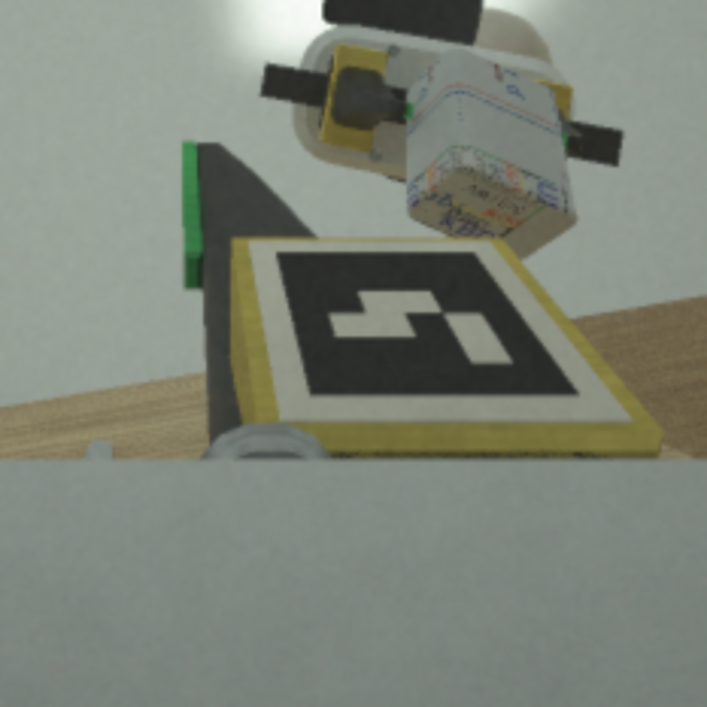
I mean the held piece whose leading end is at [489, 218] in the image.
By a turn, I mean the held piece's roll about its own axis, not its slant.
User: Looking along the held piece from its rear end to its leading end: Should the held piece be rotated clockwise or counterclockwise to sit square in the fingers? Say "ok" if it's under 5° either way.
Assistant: Clockwise
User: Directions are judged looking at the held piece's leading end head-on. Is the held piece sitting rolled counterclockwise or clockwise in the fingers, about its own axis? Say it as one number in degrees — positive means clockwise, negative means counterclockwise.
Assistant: 19
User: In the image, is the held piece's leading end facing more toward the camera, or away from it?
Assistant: Toward
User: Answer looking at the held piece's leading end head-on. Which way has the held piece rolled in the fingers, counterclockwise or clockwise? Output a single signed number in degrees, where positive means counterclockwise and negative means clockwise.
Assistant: -19
